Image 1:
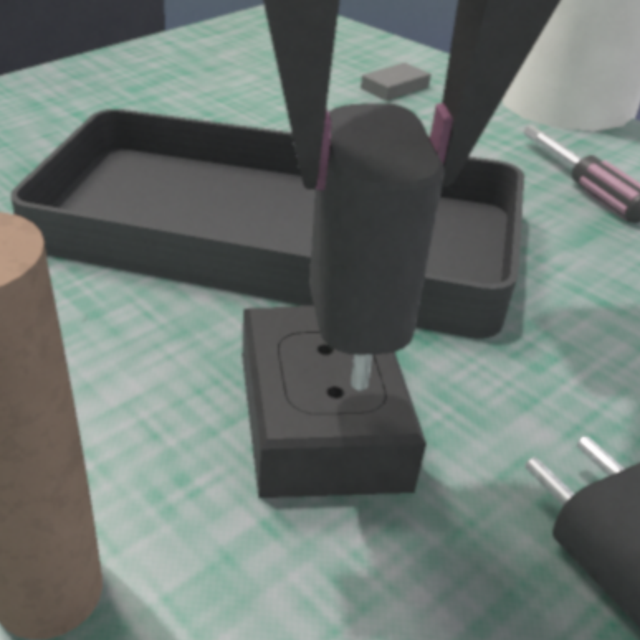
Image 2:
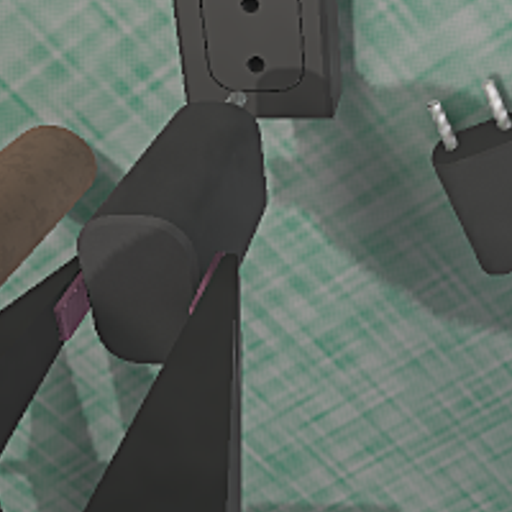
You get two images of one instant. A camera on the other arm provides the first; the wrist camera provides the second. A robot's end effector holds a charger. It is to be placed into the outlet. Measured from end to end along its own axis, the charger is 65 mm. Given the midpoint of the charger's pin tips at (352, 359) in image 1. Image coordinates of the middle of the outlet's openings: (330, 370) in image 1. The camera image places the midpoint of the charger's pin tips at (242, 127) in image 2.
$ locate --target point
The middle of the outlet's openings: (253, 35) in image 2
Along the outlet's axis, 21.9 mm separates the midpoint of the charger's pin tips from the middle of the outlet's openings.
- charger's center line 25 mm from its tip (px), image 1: (361, 285)
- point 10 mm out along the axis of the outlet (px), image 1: (333, 345)
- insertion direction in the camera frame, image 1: [0.02, 0.78, 0.63]
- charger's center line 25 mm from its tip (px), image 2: (212, 178)
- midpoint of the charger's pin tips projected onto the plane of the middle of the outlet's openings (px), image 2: (261, 95)
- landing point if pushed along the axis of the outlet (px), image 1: (344, 417)

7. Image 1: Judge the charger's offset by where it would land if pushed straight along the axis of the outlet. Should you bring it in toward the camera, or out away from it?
Out away from it

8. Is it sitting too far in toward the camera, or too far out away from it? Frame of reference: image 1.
Too far in toward the camera

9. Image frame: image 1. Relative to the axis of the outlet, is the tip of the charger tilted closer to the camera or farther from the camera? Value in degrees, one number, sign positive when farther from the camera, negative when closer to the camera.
3

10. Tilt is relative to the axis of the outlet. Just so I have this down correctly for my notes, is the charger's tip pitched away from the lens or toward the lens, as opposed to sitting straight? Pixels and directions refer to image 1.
Away

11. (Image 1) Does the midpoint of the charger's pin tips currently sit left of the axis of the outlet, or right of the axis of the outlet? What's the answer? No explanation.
right

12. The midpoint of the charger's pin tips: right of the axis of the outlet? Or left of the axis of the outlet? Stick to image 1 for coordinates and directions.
right

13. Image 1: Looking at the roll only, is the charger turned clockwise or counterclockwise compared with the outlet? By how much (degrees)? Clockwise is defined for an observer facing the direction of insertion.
1 deg clockwise

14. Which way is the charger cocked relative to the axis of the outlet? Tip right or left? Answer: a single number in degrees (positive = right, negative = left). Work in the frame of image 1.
1

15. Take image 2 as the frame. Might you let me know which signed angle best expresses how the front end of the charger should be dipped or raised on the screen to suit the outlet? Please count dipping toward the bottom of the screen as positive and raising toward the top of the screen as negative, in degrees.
+3°

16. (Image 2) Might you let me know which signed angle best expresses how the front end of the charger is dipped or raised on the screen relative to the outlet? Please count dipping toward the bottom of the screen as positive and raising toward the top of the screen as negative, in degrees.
-3°

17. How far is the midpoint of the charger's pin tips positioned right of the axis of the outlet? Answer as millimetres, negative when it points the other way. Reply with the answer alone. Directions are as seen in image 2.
1.0

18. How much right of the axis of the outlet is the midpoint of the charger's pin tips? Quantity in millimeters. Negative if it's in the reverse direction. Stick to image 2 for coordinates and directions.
1.0
